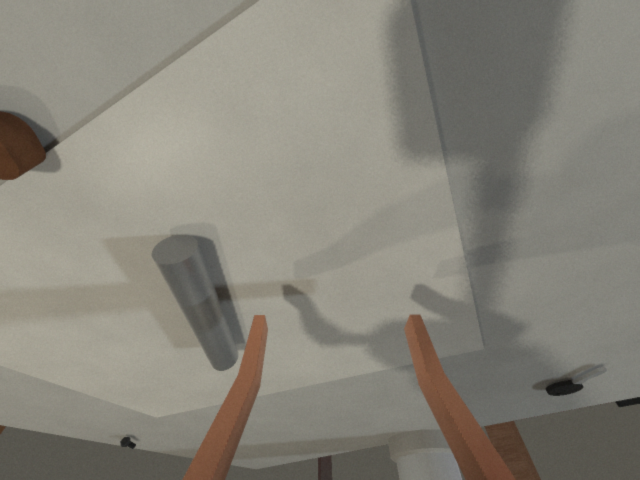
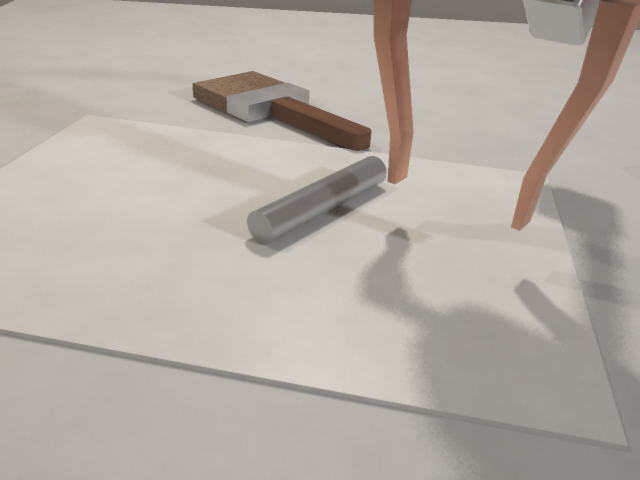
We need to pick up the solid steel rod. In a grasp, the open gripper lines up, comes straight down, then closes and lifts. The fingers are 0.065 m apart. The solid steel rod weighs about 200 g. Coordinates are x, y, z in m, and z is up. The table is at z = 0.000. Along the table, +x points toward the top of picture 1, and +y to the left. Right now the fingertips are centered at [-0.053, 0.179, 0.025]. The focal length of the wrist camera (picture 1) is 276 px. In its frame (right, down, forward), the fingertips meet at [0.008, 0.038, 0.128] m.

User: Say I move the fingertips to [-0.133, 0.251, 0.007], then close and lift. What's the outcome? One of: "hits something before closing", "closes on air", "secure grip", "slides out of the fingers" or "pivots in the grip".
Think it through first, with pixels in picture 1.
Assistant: Open fingertips: [182, 362] and [275, 361]
Their height above the table: 0.007 m
Way in: clear.
Between the pads: nothing. They close 0.005 m to the side of it.
Answer: closes on air
